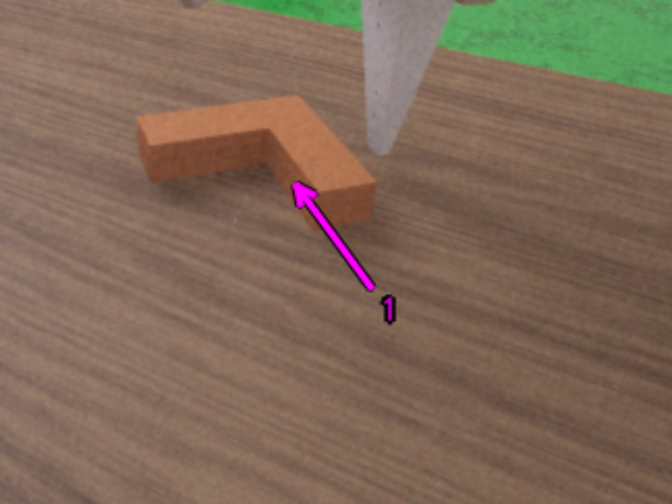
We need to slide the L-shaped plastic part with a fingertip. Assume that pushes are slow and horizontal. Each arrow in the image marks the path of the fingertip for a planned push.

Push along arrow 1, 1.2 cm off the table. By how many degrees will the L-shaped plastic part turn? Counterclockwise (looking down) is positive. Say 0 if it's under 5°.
0
